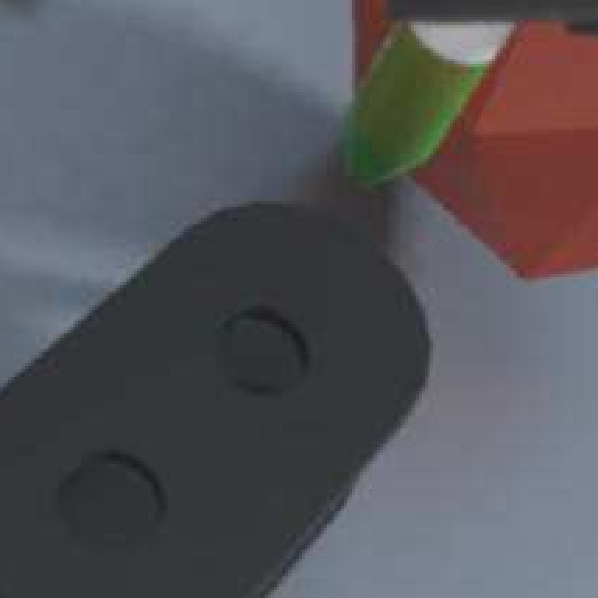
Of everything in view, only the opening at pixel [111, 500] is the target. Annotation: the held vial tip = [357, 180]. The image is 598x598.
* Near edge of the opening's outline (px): [85, 546]
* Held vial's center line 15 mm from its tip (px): [415, 87]
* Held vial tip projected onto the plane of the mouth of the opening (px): [309, 265]

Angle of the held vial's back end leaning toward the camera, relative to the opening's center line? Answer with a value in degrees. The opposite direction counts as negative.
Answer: -2.1

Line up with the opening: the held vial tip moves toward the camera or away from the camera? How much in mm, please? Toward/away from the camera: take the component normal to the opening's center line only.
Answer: 35.0 mm toward

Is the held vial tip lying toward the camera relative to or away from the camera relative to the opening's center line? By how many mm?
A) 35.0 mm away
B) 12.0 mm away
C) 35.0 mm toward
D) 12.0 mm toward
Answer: A

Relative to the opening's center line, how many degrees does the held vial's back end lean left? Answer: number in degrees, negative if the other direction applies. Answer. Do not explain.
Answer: -1.8

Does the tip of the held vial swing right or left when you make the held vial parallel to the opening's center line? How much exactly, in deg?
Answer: 1.8 degrees right
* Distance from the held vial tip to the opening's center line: 35.6 mm
